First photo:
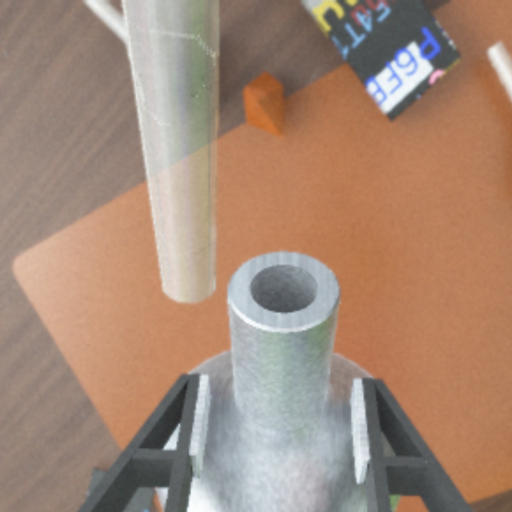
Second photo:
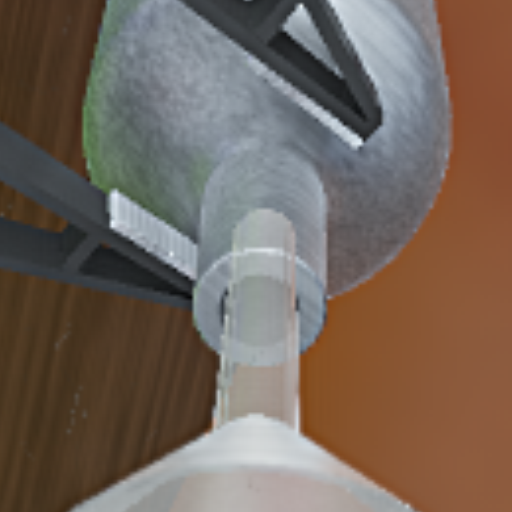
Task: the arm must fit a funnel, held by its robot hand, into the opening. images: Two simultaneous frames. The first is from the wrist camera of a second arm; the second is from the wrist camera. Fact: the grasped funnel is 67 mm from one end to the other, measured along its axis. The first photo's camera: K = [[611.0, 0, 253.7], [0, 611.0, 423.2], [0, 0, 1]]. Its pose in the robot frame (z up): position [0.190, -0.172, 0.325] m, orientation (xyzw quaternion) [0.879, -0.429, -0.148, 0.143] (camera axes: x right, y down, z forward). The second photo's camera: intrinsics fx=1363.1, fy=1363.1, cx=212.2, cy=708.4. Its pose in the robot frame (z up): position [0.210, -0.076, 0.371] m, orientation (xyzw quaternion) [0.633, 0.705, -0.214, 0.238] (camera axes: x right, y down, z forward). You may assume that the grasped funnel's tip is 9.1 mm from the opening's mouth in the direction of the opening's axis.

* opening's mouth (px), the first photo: (283, 288)
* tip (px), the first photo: (189, 284)
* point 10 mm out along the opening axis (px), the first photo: (285, 230)
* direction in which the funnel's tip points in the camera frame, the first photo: [-0.04, 0.58, 0.81]
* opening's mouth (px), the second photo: (259, 311)
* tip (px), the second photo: (264, 235)
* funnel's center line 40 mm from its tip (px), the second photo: (253, 494)
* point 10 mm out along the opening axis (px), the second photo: (257, 359)
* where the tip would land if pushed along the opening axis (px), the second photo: (265, 193)
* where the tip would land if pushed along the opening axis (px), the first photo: (196, 334)

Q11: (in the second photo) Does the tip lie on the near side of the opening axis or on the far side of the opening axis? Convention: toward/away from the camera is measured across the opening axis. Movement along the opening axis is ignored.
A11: near side

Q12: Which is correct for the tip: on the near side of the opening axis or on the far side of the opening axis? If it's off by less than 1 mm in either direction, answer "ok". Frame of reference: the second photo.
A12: near side

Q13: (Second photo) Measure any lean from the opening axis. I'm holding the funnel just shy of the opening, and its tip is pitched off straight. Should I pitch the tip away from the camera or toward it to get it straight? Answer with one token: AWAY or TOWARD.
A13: AWAY

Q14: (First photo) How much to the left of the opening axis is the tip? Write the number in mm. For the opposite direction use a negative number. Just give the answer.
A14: 12.5
